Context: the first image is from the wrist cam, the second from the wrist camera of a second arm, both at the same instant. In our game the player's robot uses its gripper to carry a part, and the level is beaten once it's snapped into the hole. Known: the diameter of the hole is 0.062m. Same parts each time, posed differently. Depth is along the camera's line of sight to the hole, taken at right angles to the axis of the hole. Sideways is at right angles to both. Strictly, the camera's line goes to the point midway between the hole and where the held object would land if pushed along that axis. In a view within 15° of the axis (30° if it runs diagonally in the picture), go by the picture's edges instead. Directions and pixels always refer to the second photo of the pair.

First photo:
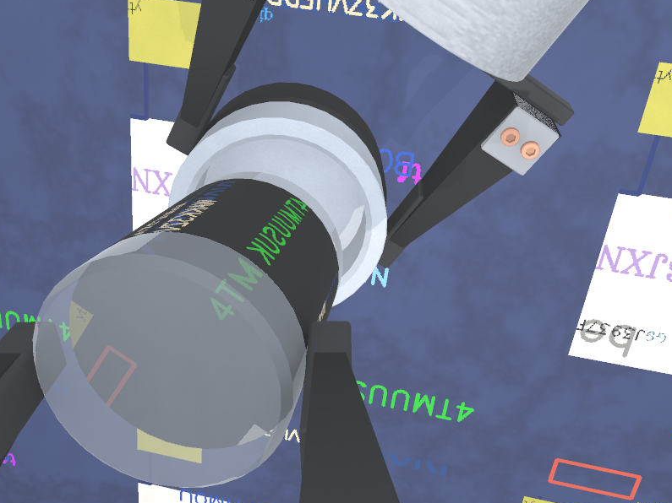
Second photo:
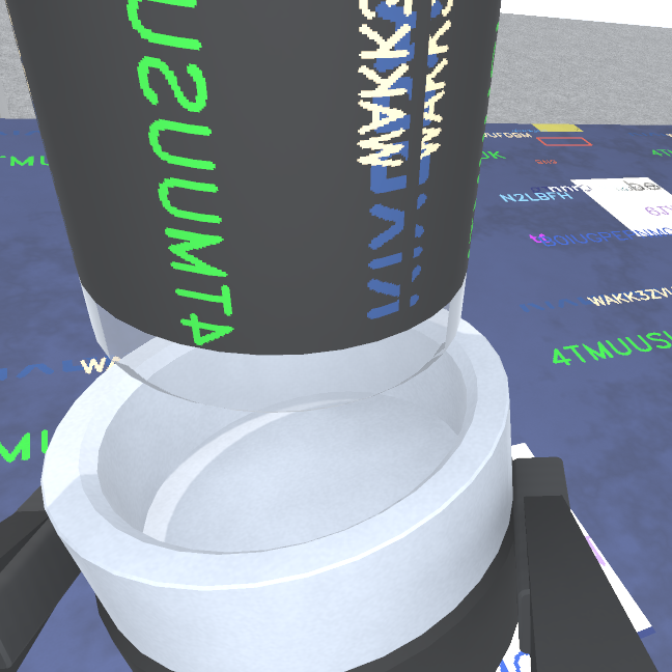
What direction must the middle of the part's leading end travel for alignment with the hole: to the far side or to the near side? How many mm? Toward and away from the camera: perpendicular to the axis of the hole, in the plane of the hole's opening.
Near side, 3.8 mm
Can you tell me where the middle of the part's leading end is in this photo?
(288, 305)
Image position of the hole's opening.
(287, 400)
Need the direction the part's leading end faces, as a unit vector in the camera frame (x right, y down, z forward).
[-0.14, 0.78, 0.61]

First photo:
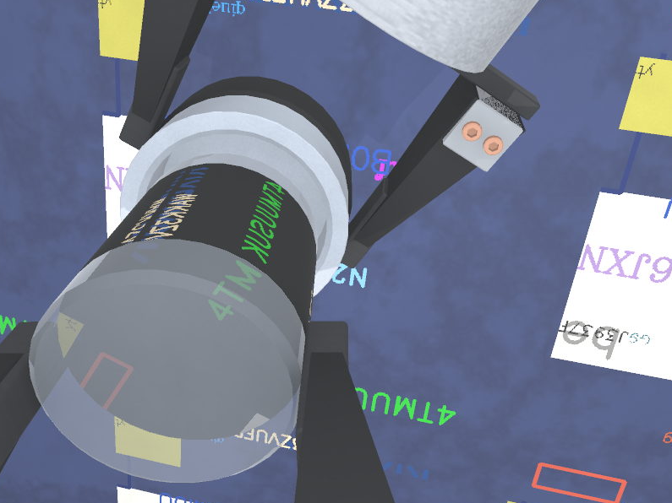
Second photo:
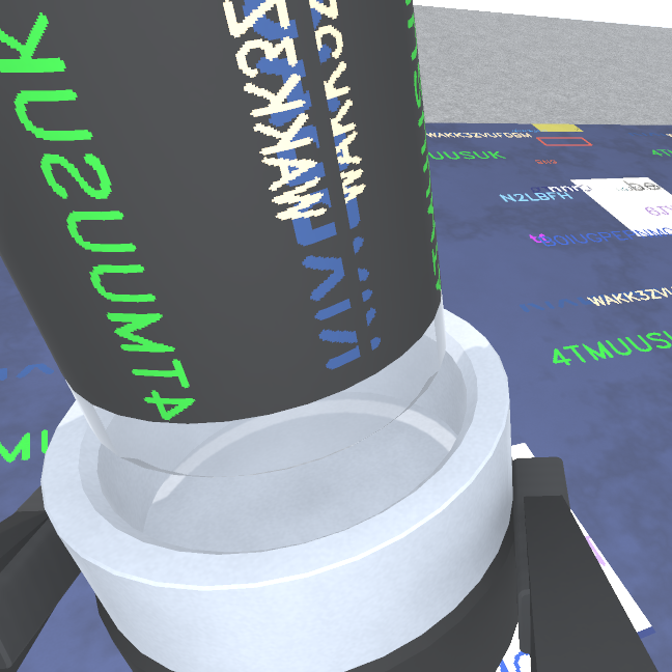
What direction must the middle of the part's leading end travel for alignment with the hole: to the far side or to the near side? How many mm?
0.0 mm
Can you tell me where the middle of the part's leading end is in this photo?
(276, 362)
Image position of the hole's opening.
(287, 400)
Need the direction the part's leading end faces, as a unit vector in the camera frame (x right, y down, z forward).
[0.04, 0.80, 0.60]

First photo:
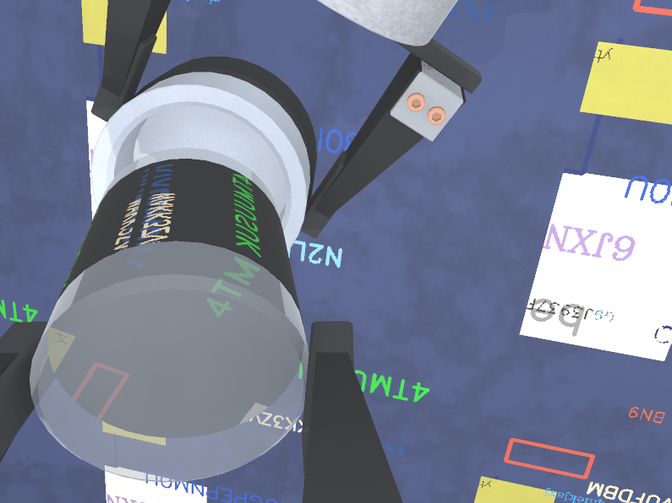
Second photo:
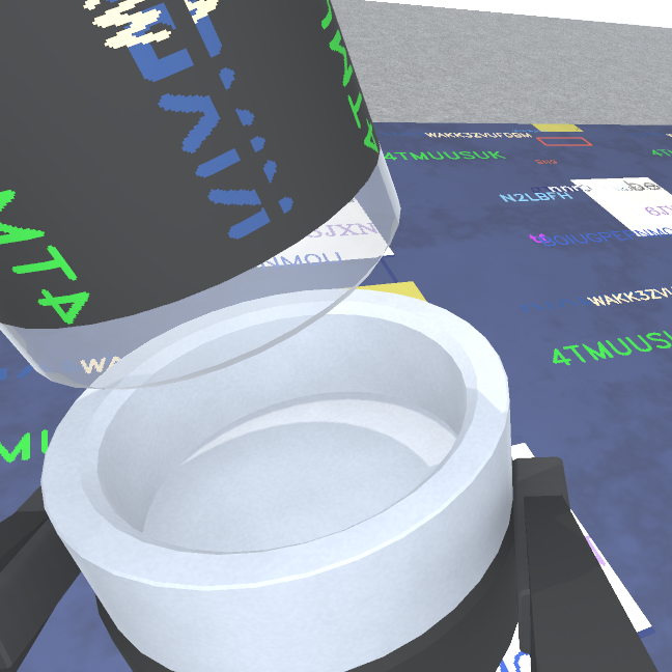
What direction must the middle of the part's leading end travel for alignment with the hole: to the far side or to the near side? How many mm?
Near side, 1.9 mm
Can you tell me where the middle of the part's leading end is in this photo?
(224, 269)
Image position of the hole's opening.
(287, 400)
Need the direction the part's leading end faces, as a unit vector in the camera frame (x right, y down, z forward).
[0.22, 0.74, 0.64]

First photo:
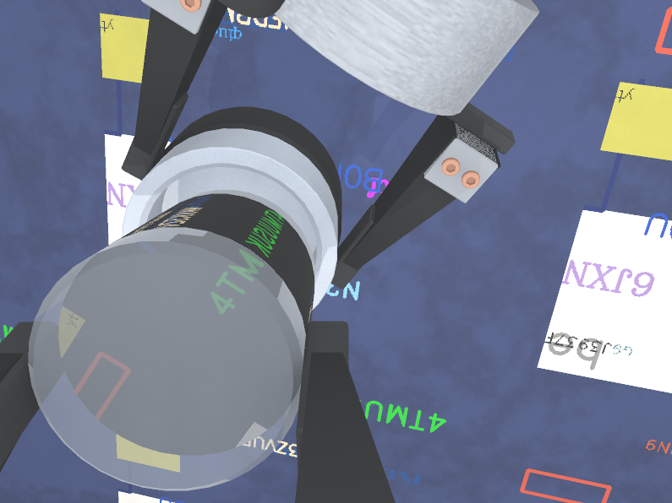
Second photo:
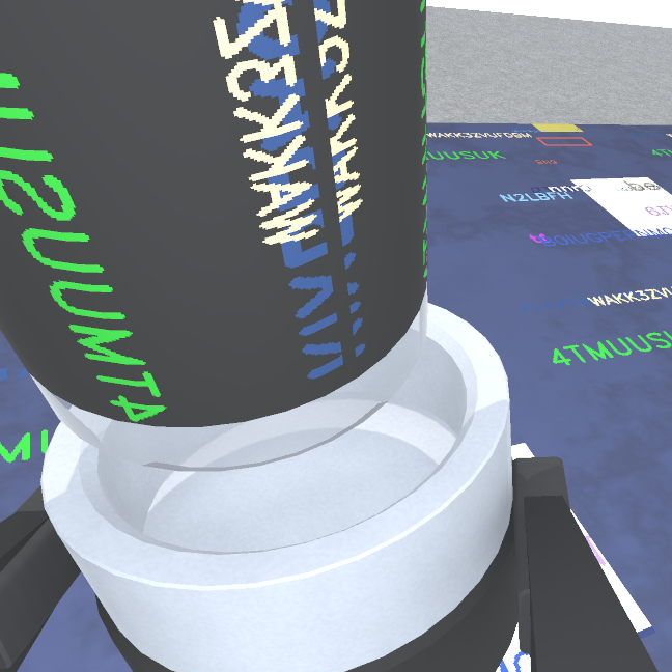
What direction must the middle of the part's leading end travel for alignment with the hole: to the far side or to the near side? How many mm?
Far side, 0.7 mm
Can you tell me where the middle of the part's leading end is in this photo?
(246, 326)
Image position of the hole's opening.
(287, 400)
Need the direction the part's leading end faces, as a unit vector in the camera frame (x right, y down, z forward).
[-0.07, 0.66, 0.74]

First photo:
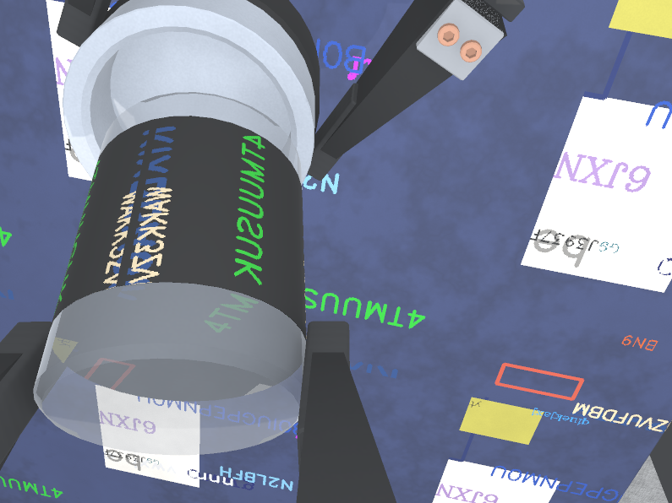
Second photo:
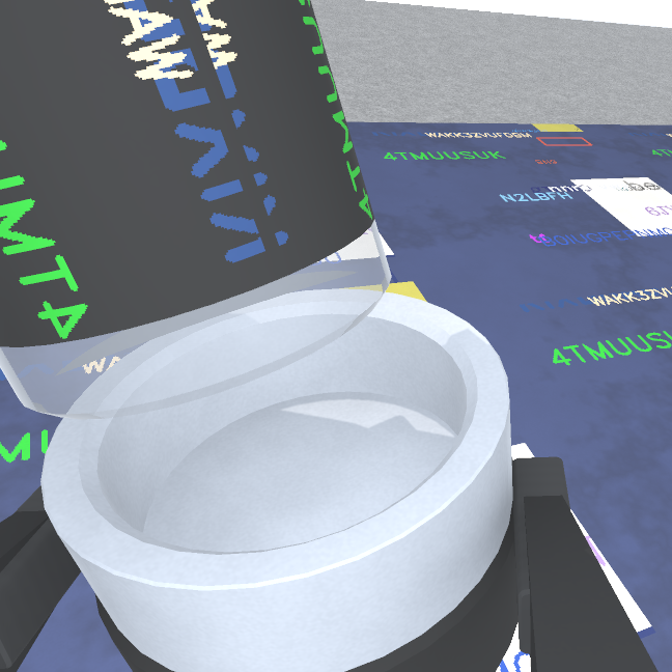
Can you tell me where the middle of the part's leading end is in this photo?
(221, 331)
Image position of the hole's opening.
(287, 400)
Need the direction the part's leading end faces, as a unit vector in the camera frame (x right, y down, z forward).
[0.21, 0.88, 0.43]
